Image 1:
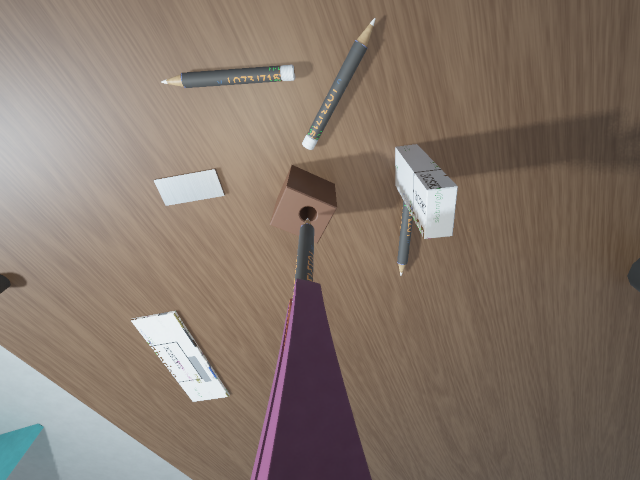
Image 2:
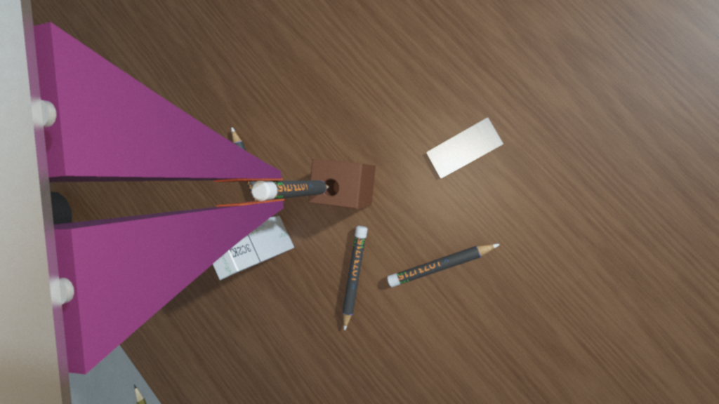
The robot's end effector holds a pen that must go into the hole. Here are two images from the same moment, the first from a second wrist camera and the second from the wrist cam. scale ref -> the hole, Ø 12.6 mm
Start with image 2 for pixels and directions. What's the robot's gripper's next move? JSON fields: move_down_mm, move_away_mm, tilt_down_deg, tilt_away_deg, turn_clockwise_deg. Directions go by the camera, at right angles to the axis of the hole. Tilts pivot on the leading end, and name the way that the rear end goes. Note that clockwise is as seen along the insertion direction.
{"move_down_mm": 0.7, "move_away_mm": 0.0, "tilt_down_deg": 0, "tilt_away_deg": 0, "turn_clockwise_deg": 0}
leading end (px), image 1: [307, 218]
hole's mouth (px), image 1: [308, 214]
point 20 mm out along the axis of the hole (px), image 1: [307, 228]
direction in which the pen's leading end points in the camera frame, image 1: [0.00, -0.53, 0.85]
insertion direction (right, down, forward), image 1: [0.00, -0.53, 0.85]
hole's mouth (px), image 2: [330, 187]
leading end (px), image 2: [327, 186]
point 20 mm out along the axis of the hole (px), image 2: [320, 188]
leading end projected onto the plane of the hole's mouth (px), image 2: [330, 186]
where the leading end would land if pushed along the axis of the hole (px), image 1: [308, 215]
